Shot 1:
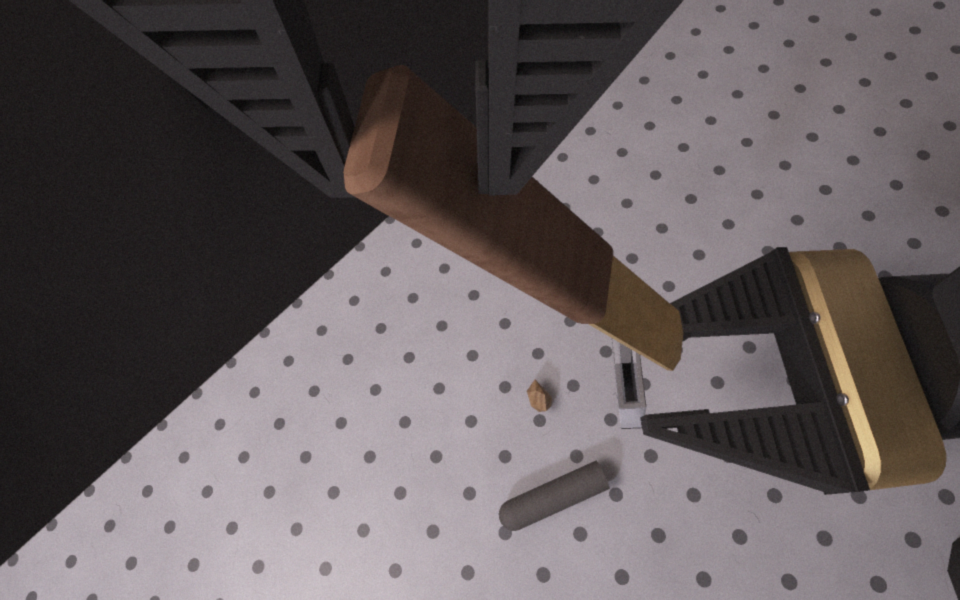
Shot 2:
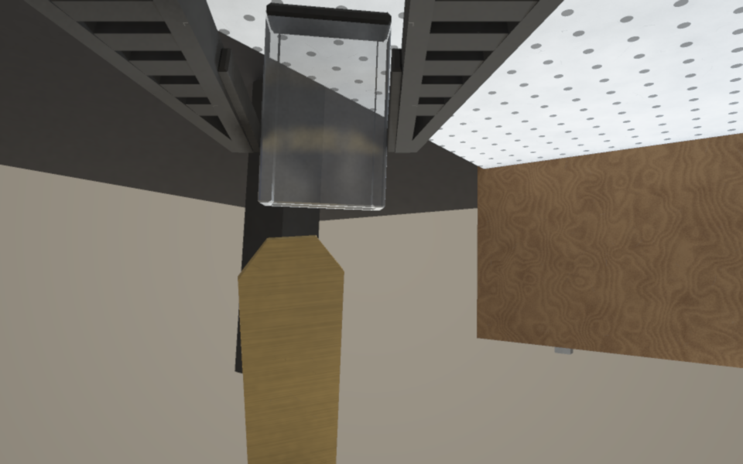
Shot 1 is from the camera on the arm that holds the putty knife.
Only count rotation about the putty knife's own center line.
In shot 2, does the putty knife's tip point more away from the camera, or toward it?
Toward
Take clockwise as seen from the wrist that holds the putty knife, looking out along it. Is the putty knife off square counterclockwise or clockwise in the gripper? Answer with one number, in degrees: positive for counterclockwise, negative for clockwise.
-13
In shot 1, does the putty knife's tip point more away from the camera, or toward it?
Away
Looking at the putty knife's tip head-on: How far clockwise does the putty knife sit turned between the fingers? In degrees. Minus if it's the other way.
-13
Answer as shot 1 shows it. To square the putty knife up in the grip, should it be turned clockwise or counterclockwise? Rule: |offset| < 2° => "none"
Counterclockwise
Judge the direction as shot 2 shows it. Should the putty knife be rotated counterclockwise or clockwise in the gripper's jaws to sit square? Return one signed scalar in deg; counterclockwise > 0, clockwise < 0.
-13
